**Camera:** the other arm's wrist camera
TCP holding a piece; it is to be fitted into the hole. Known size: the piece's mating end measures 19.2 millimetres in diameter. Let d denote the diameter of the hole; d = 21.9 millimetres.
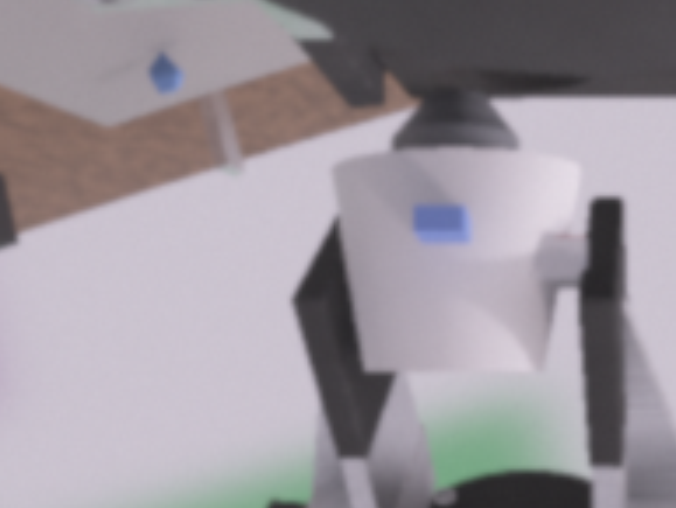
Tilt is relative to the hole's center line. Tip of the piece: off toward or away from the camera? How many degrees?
Away, 8°

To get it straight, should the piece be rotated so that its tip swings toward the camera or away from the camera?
Toward the camera

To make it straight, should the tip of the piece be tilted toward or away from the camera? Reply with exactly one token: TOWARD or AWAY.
TOWARD

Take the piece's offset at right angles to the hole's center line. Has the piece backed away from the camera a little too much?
Yes

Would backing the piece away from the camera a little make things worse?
Yes

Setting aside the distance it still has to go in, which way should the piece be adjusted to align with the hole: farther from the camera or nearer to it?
Nearer

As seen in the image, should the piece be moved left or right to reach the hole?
Right

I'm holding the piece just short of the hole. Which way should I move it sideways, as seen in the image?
Right.
